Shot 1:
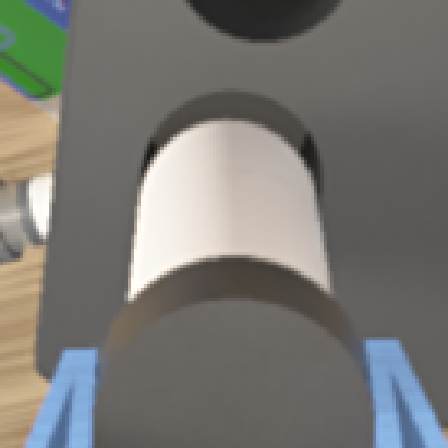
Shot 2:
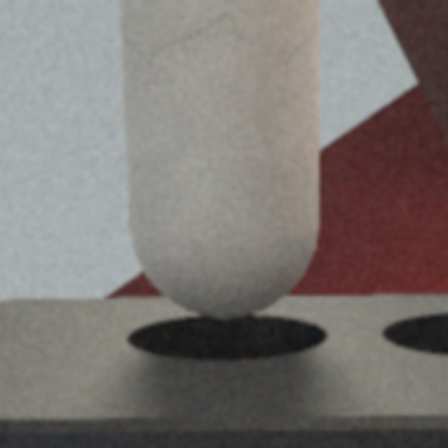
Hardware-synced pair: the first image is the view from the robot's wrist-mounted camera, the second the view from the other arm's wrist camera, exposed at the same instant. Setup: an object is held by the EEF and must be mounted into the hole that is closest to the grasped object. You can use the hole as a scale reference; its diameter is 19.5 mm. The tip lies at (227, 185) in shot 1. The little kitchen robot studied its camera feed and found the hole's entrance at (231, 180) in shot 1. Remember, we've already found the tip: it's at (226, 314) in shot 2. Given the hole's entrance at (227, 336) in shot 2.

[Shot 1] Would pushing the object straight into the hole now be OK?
Yes. It's lined up and straight, so push it straight in.

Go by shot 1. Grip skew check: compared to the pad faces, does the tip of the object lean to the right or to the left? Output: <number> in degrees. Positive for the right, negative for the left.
0

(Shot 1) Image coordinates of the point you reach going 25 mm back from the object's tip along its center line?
(229, 255)

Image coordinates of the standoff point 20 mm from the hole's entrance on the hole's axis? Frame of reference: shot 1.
(233, 234)

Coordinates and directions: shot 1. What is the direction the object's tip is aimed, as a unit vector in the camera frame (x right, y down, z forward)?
[0.00, -0.39, 0.92]

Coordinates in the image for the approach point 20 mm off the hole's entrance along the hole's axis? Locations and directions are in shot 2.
(222, 122)

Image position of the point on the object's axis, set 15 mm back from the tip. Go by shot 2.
(222, 155)

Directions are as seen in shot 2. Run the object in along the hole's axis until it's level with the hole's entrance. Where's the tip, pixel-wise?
(226, 334)

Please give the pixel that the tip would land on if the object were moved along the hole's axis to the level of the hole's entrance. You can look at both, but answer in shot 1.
(227, 180)

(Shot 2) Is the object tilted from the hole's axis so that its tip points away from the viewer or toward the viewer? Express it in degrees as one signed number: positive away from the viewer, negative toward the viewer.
0
